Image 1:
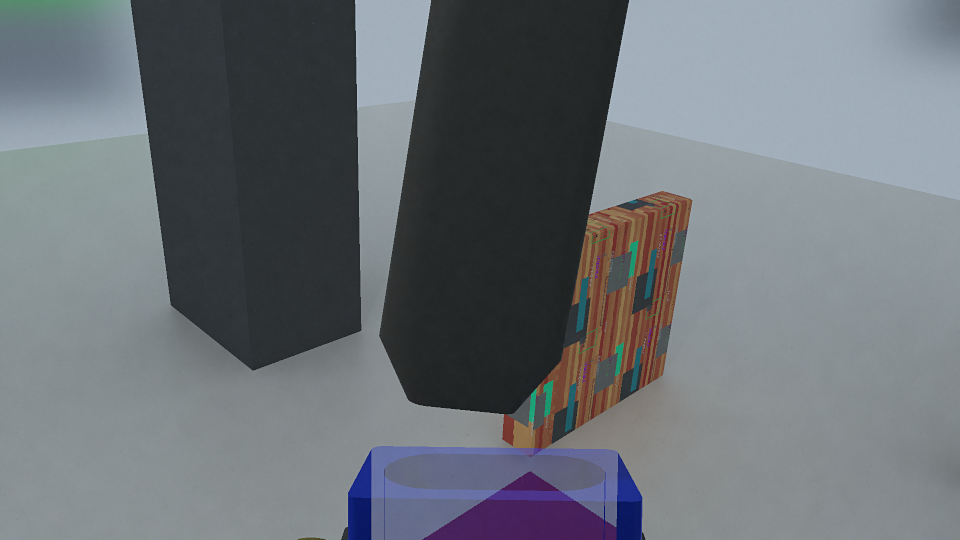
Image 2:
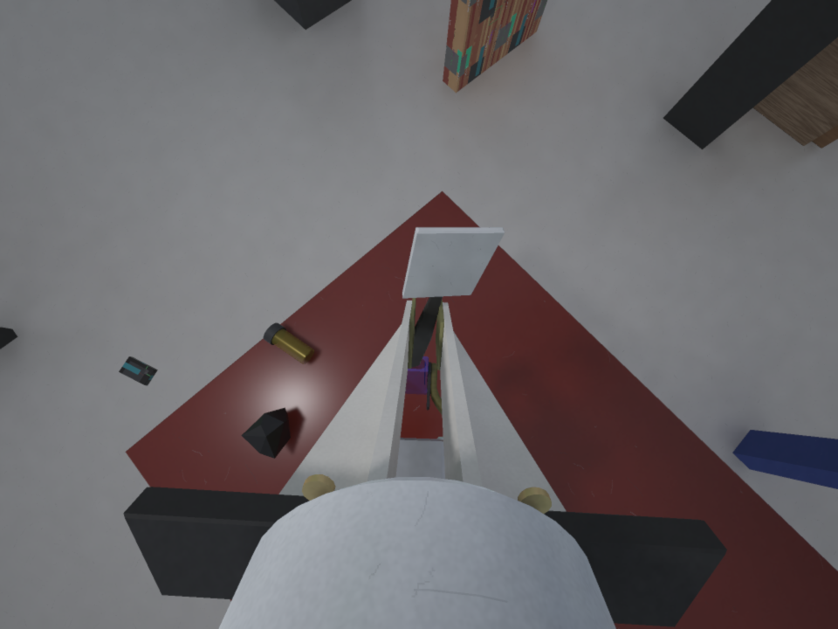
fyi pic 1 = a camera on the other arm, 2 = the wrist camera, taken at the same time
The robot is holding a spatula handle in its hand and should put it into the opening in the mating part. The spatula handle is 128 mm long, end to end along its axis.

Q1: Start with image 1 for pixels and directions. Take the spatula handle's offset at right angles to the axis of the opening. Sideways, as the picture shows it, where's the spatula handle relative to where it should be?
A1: Too far left

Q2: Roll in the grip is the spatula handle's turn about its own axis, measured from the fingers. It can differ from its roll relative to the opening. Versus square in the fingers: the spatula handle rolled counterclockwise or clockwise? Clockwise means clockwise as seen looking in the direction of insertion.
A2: Counterclockwise

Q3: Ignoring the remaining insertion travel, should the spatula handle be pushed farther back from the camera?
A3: Yes.

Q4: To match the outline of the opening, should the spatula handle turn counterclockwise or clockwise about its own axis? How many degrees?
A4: 12° clockwise

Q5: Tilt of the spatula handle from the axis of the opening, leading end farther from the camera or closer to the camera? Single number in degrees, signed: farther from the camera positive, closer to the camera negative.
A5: 4

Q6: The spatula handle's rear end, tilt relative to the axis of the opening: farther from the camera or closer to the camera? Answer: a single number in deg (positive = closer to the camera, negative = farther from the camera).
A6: 4

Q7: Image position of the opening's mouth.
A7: (494, 471)

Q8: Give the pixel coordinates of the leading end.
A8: (462, 404)

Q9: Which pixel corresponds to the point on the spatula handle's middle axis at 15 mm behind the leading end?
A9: (500, 183)

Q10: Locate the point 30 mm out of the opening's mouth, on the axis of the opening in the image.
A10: (498, 59)

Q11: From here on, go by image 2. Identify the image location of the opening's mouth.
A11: (413, 363)

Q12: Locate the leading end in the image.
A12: (409, 365)

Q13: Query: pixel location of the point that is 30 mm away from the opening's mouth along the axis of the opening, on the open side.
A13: (413, 342)

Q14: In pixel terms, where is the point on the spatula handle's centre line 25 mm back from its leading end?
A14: (415, 351)

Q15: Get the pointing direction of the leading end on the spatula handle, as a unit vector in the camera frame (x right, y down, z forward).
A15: [-0.16, 0.47, 0.87]

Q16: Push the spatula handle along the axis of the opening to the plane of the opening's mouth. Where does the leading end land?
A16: (410, 369)

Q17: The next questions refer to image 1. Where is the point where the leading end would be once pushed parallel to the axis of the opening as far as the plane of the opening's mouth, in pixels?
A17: (461, 493)
